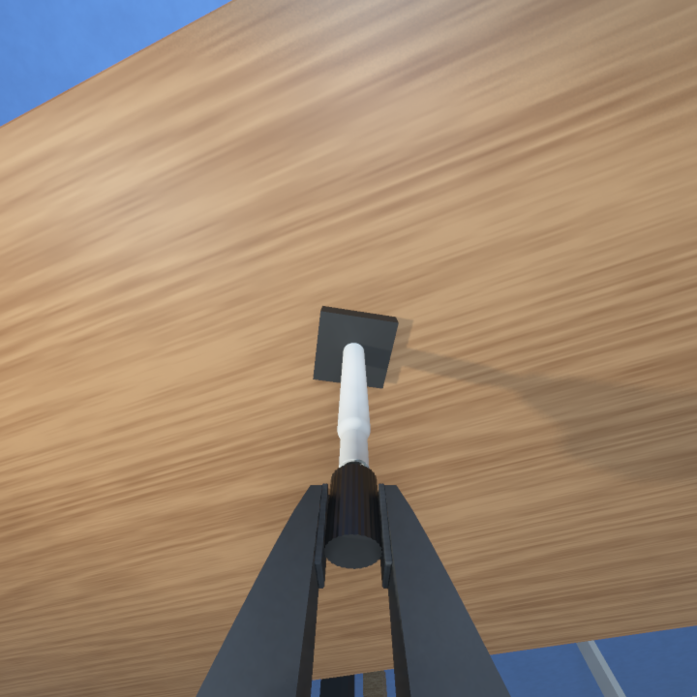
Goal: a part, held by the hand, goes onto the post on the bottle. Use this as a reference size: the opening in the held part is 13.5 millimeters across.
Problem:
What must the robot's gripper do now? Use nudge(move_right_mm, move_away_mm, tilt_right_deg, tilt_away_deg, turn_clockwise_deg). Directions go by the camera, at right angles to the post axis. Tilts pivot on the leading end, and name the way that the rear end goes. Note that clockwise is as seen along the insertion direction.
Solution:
nudge(0.1, 1.2, 1, 0, 0)
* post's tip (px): [354, 470]
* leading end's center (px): [353, 480]
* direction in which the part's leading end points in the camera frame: [0.01, -0.43, 0.90]
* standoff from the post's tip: 5.7 mm
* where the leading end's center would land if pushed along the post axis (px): [353, 468]
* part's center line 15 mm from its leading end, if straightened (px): [353, 517]
